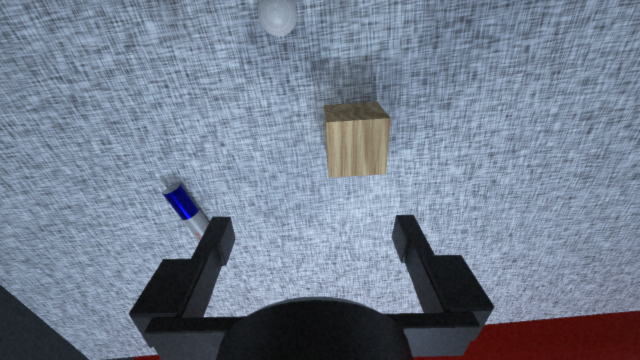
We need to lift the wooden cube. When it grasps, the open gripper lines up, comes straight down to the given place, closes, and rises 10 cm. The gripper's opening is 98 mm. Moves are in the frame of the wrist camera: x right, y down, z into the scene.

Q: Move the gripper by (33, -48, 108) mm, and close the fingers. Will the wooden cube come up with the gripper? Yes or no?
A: Yes

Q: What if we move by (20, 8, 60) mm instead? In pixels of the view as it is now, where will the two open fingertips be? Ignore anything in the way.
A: (280, 223) and (396, 222)

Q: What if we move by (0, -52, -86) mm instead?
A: (129, 97) and (479, 98)

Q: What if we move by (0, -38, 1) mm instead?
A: (233, 166) and (393, 165)

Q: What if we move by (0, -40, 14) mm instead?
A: (240, 163) and (387, 162)

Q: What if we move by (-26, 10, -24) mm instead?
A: (168, 257) and (357, 254)

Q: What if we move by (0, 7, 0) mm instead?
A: (233, 239) and (393, 237)

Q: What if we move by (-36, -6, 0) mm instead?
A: (174, 218) and (335, 217)

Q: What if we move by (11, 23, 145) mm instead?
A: (283, 224) and (367, 223)
